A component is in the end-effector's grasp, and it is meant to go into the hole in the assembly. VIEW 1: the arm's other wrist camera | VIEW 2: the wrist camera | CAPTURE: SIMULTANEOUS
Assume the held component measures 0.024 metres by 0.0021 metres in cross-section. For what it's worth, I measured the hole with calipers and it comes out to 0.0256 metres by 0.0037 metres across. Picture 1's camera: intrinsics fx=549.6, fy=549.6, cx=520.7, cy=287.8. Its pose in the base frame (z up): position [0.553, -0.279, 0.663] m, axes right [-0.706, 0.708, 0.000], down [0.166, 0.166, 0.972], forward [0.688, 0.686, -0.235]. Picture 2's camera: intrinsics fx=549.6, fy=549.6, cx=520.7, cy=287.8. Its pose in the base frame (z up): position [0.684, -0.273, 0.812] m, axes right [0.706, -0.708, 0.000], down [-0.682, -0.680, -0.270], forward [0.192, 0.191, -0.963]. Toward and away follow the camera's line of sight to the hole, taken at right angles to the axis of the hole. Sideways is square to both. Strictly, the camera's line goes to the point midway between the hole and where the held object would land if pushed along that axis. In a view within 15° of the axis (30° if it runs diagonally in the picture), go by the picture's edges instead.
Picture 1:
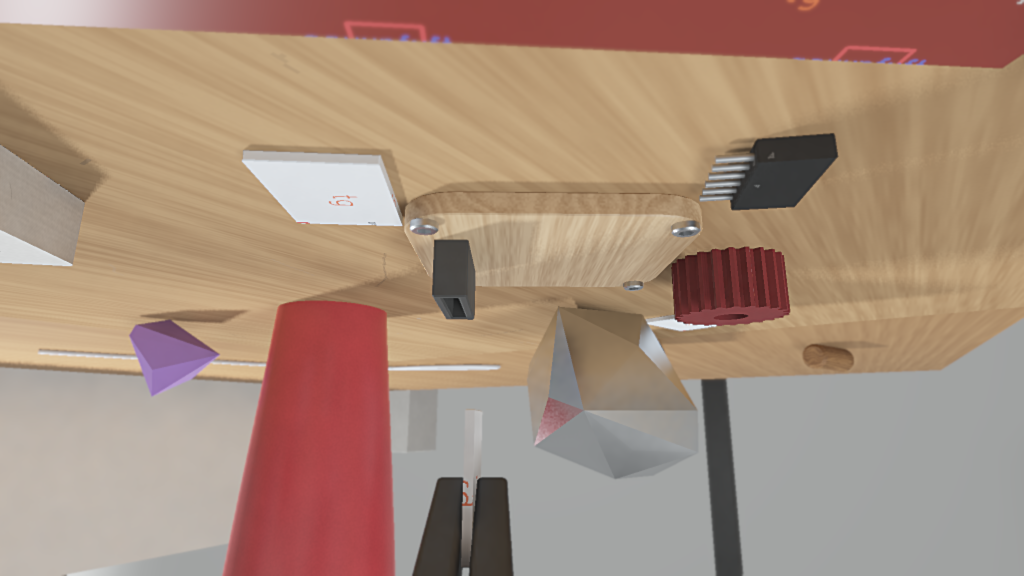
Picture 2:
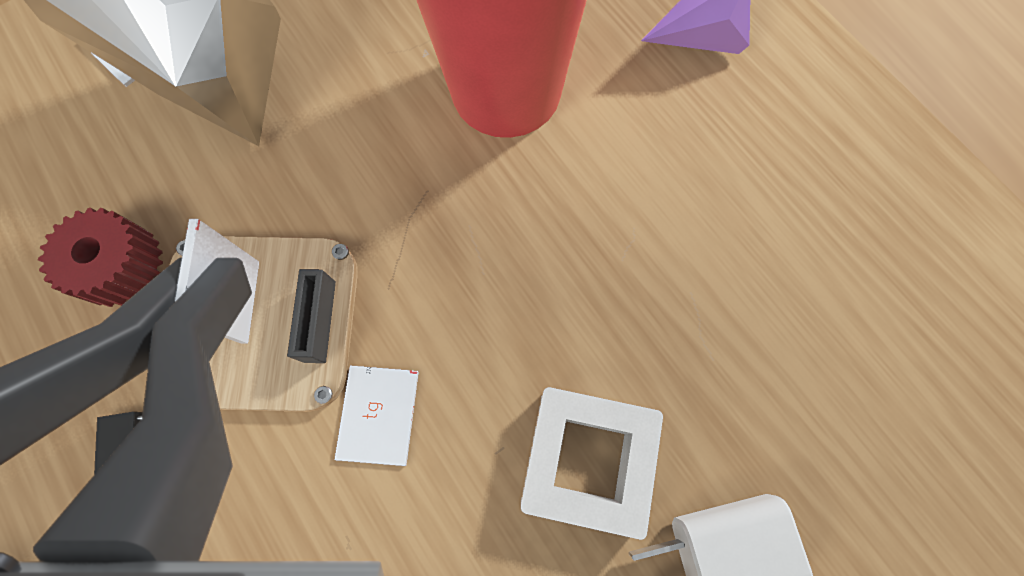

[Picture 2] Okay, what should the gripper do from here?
Shift the component 5.3 mm up in the image and 3.6 mm towards the camera. Then guide it straight in.
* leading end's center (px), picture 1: (474, 410)
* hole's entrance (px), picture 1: (455, 309)
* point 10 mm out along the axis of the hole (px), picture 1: (454, 348)
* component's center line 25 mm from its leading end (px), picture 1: (471, 521)
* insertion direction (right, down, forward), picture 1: [0.00, -0.97, 0.24]
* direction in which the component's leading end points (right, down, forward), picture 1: [0.00, -0.97, 0.23]
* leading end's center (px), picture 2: (250, 301)
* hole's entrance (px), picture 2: (304, 312)
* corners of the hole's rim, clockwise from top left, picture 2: (304, 274), (315, 275), (305, 350), (294, 350)
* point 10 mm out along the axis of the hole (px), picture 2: (292, 304)
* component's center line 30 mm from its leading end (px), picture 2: (189, 269)
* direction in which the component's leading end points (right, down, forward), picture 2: [0.00, 0.27, 0.96]
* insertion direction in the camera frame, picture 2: [0.00, 0.27, 0.96]
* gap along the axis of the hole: 25.3 mm
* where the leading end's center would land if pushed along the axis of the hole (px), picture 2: (286, 320)
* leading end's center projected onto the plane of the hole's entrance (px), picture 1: (476, 307)
